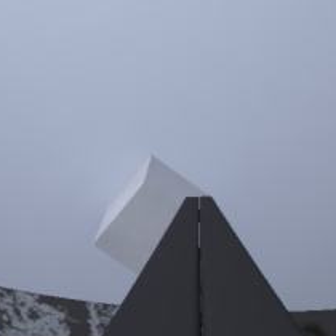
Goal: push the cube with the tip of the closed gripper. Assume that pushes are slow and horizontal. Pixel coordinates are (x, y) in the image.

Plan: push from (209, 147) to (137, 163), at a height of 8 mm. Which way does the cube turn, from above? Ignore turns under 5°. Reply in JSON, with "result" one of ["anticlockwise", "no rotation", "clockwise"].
{"result": "anticlockwise"}

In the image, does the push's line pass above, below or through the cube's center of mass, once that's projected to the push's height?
Above it

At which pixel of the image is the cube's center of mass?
(157, 220)

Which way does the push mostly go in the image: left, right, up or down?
left
